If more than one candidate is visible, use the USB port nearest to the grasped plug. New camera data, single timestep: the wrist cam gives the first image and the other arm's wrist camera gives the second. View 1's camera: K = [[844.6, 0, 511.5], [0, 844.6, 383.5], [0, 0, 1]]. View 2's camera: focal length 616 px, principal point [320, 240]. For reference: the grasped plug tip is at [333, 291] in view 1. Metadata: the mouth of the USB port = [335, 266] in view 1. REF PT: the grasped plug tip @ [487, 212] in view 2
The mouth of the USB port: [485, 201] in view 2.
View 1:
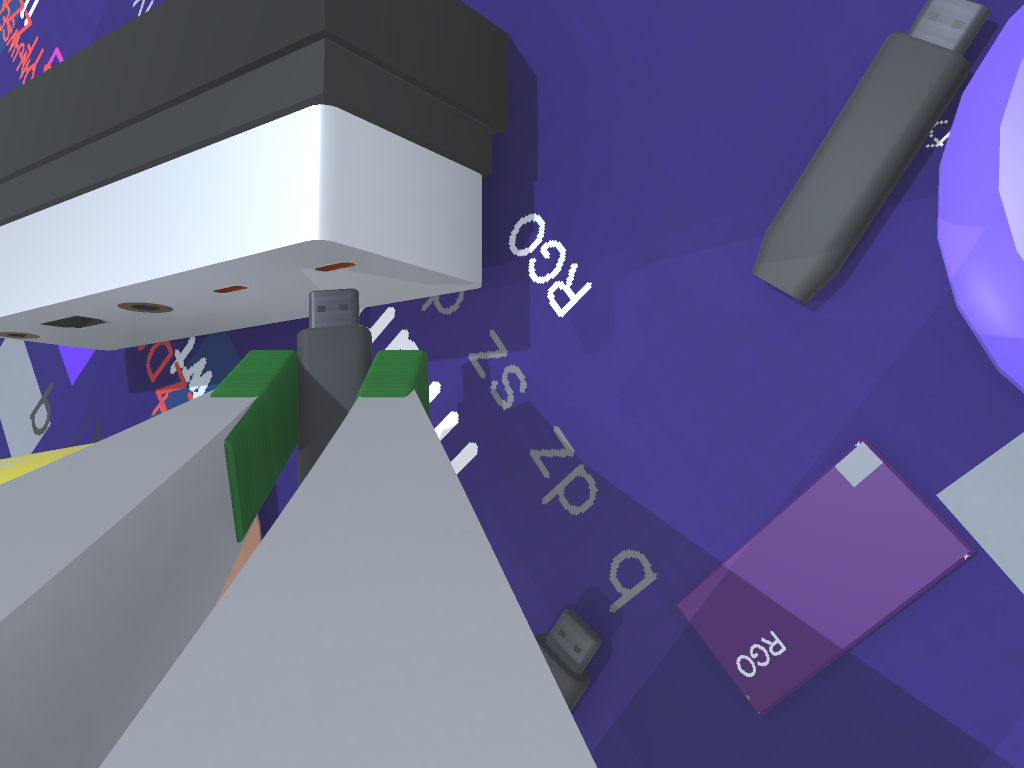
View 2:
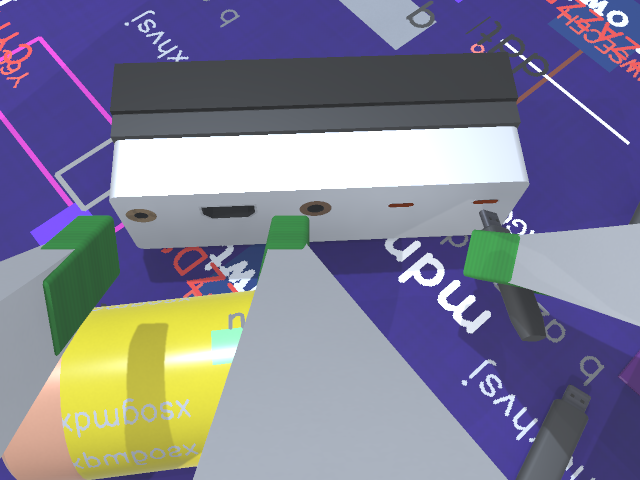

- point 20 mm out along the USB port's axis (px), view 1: [332, 385]
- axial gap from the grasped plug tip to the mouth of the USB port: 4.3 mm
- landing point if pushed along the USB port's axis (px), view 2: [485, 201]
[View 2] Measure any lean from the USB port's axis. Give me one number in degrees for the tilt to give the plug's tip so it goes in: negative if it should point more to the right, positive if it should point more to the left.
-8°
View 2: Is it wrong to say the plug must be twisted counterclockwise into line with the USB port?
No
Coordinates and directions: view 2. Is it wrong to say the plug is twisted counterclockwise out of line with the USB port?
Yes
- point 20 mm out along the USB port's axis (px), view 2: [495, 256]
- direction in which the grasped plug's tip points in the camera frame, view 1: [-0.07, -0.97, 0.24]
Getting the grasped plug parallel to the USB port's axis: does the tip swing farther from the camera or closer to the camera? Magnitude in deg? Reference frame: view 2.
closer, 1°
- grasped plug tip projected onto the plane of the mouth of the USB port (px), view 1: [334, 266]
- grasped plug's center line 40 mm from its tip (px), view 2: [528, 324]
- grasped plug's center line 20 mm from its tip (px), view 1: [336, 408]
